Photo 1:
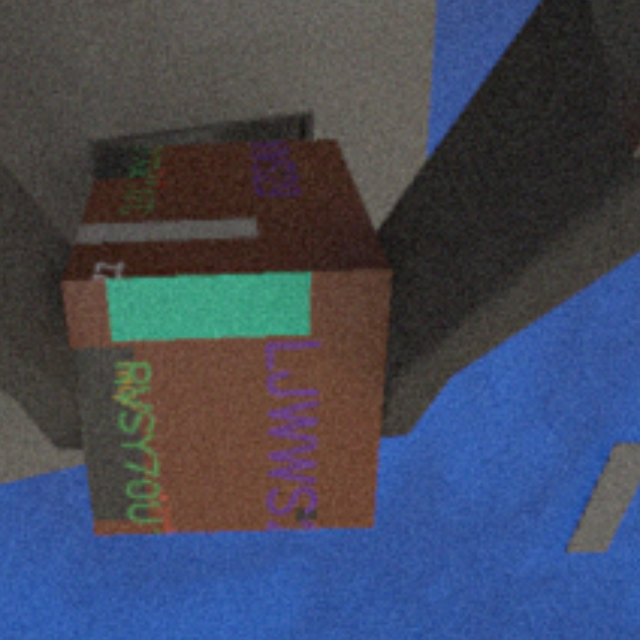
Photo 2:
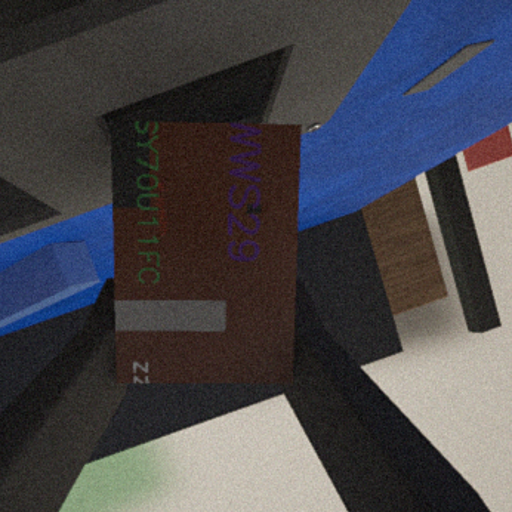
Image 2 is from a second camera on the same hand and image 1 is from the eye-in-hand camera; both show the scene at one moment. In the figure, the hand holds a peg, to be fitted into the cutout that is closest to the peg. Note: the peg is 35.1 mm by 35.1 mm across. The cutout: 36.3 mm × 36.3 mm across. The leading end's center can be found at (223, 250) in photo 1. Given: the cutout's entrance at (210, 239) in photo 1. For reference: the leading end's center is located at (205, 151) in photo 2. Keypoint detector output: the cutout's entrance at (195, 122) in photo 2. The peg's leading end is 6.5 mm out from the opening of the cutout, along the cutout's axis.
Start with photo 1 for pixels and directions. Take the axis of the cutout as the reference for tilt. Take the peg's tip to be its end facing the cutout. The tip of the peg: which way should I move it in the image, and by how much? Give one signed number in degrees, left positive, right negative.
20°
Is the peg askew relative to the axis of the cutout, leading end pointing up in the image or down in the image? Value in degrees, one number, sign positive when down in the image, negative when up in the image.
-2
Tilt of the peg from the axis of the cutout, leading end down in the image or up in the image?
up
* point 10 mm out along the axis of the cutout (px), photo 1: (231, 259)
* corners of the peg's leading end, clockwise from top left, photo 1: (105, 147), (335, 138), (329, 342), (124, 348)
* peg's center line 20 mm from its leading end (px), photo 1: (225, 304)
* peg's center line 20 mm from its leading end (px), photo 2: (204, 243)
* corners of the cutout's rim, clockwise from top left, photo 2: (99, 118), (288, 48), (263, 126), (132, 173)
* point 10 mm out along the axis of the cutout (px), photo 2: (210, 167)
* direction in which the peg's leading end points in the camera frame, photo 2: [0.01, -0.99, -0.15]
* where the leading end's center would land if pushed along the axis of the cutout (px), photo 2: (195, 122)
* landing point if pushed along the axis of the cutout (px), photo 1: (210, 237)
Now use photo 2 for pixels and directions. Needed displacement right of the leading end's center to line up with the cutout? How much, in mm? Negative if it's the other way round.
0.0
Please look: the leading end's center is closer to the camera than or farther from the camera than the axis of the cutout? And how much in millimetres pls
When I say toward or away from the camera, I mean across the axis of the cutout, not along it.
0.3 mm closer
